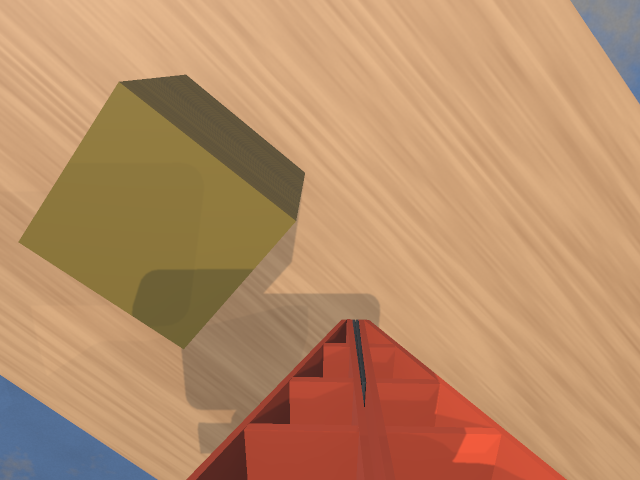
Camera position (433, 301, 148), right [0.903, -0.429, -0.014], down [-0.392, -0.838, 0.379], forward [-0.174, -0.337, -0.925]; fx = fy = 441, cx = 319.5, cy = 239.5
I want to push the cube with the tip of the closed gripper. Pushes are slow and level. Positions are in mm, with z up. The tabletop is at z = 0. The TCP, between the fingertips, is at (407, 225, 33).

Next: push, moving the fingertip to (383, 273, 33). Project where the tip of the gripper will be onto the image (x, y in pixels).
(208, 235)

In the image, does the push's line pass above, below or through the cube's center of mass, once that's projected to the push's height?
Through it

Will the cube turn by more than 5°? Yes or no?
No

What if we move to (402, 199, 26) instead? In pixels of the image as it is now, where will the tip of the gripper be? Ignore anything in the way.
(370, 387)

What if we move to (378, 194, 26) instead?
(315, 419)

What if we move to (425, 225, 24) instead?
(403, 302)
